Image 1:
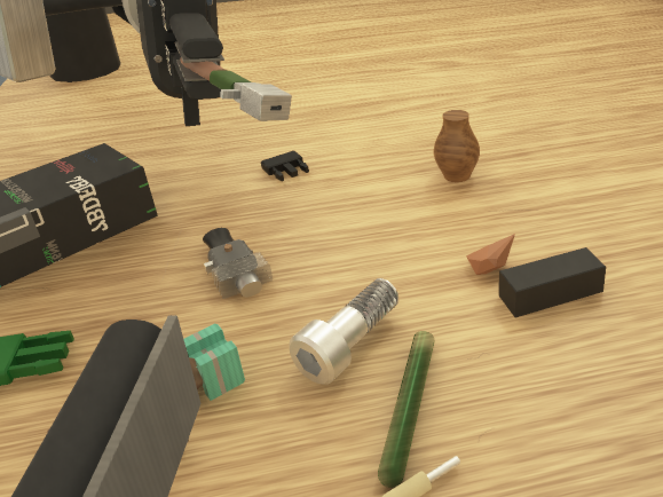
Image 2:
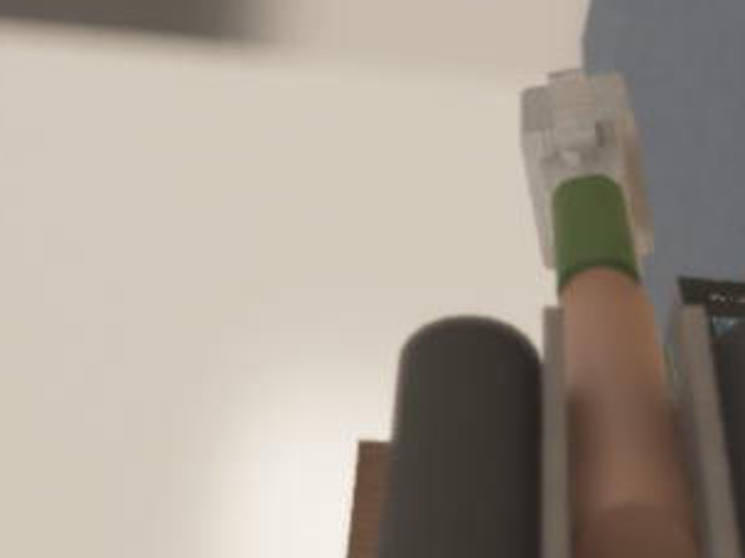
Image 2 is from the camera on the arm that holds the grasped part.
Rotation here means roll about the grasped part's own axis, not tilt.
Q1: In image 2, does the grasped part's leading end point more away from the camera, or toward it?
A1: away
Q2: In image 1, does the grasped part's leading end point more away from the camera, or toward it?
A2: toward
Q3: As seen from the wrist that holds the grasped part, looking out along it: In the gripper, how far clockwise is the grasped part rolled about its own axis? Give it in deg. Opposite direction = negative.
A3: -10.1
